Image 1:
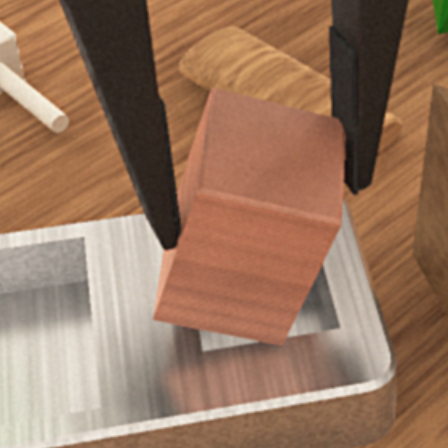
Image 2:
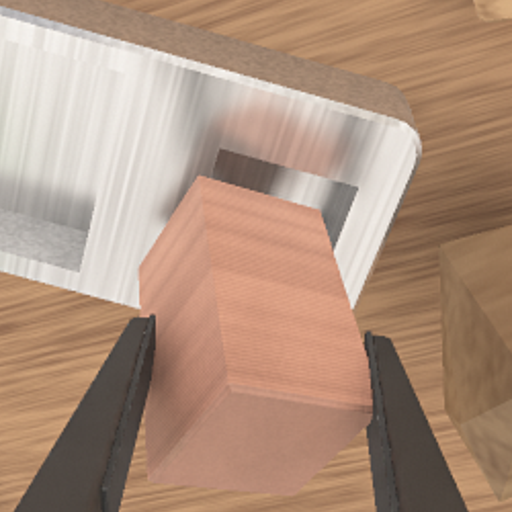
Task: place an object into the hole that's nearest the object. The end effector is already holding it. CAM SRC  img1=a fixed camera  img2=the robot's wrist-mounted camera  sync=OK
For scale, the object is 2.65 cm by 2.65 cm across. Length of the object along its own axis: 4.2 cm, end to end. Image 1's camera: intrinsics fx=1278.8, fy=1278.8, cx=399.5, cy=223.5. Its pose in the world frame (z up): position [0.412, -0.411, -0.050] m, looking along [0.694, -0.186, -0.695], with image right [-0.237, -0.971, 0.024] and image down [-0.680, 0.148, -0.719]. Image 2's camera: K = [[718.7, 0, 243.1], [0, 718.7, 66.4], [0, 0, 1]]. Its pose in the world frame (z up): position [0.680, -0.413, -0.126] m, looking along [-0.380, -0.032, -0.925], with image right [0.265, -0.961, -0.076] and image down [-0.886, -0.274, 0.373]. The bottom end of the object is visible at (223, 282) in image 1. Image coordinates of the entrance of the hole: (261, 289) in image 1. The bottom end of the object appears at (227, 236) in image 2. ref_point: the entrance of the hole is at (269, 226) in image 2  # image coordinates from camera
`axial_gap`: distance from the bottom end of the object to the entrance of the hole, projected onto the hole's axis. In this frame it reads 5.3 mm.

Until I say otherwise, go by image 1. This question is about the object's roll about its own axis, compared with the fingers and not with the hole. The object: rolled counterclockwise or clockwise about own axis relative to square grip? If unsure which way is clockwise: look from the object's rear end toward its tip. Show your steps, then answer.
Across its tip, its midline runs from (163, 270) to (281, 294)
Square in the fingers, that would run from (167, 294) to (277, 272)
So it's rolled about 27° clockwise
Answer: clockwise

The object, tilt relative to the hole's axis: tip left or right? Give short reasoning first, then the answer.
Tip at (223, 282)
30 mm back along its center line: (260, 192)
If it were straight, that would be at (212, 174)
The difference has a component of 46.2 px right
At about 5.28 px/mm, that's 46.2 / 5.28 = 8.8 mm
Its rear end leans asin(8.8 / 30) = 17° that way, so its tip points left
Answer: left

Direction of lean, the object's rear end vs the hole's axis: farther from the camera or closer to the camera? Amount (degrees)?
closer, 8 degrees

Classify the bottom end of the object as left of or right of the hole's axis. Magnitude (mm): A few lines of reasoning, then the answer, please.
Tip at (223, 282), hole at (261, 289)
Gap along the axis ≈ 5.3 mm
Pushed straight in, it lands at (225, 299)
Its miss has a component of 36.8 px left
Scale that way ≈ 4.78 px/mm
Offset = 36.8 / 4.78 = 7.7 mm
Answer: left, 7.7 mm

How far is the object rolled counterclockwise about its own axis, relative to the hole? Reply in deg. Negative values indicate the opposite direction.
-13

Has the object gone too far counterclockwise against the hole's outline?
No

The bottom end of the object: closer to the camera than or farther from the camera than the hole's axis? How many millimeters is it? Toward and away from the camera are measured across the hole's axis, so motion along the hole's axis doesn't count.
closer, 1.9 mm

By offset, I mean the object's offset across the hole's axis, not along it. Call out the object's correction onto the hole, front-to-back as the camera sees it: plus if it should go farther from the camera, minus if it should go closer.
+1.9 mm
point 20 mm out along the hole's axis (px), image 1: (256, 221)
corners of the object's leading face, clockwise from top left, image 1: (170, 223), (285, 248), (277, 344), (156, 319)
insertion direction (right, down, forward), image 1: [-0.02, 0.72, 0.69]
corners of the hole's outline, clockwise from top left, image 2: (219, 148), (359, 187), (315, 298), (185, 262)
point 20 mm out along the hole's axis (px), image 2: (264, 291)
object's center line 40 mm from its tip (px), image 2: (263, 437)
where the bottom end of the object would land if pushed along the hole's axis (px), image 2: (230, 220)

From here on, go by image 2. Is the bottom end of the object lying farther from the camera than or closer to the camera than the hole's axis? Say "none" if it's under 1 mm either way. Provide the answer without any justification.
none

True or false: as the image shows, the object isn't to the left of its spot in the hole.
False

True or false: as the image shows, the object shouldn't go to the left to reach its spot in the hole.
True
